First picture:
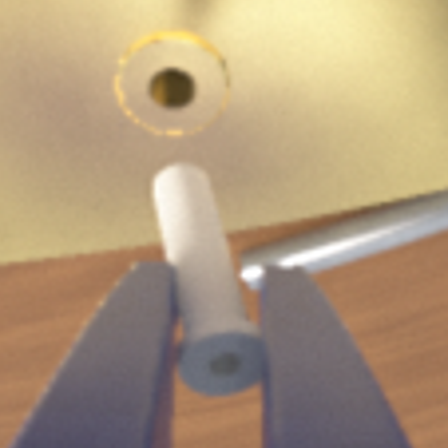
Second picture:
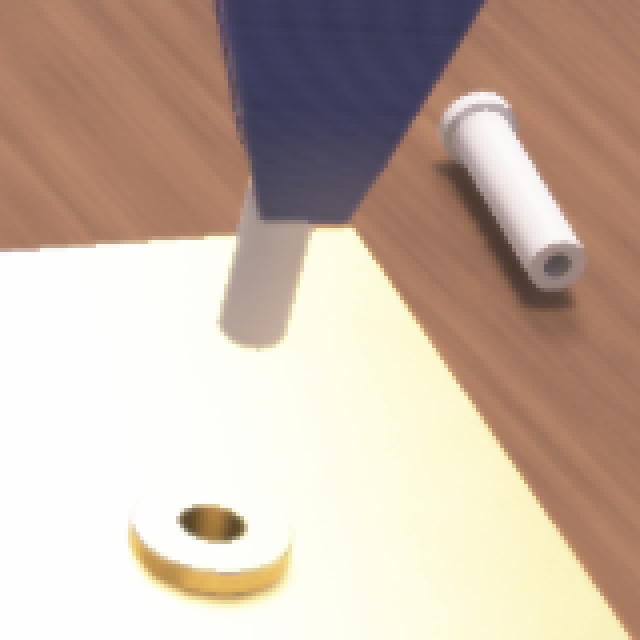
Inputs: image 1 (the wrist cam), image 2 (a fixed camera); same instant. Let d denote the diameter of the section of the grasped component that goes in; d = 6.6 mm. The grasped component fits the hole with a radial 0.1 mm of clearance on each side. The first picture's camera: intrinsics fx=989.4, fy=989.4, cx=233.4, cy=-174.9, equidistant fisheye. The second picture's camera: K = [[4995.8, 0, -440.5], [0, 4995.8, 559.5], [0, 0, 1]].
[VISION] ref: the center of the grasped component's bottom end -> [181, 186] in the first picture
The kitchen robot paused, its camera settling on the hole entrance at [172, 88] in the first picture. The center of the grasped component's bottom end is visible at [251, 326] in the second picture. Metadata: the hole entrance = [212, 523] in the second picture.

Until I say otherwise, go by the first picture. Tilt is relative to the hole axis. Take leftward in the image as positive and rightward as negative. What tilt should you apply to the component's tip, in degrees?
-10°
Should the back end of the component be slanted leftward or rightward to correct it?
It should be slanted leftward.
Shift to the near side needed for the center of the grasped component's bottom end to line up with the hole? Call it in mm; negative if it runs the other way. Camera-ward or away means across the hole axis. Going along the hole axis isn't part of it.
0
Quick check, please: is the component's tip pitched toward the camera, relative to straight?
No
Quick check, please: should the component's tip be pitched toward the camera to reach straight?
Yes
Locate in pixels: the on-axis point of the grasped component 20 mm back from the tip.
[207, 293]
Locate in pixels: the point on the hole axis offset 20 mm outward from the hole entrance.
[163, 168]
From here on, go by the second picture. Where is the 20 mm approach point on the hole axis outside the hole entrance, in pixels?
[242, 348]
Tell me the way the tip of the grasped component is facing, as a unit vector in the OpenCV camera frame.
[-0.08, 0.70, 0.71]
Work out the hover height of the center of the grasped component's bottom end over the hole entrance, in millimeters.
24
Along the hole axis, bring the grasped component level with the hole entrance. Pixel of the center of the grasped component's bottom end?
[215, 538]
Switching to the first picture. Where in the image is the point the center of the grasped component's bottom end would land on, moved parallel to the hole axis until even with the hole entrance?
[189, 88]
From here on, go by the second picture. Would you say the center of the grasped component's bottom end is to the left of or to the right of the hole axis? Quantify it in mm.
1 mm right
